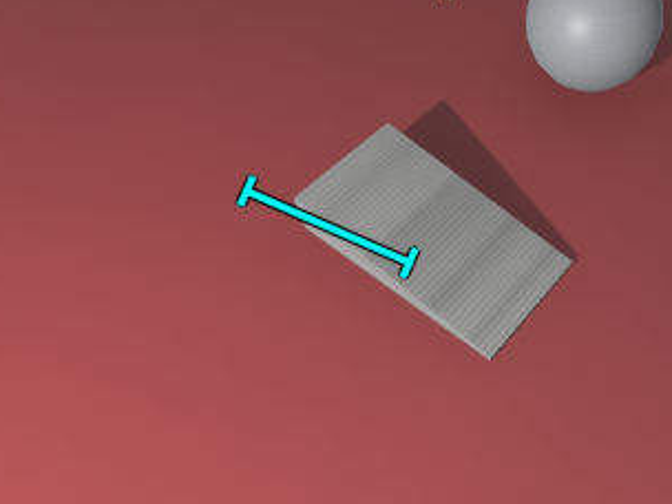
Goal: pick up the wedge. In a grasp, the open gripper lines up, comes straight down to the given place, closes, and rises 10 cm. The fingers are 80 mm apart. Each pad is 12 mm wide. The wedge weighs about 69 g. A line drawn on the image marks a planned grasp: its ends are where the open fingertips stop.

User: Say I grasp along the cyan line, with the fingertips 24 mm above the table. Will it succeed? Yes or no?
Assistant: No
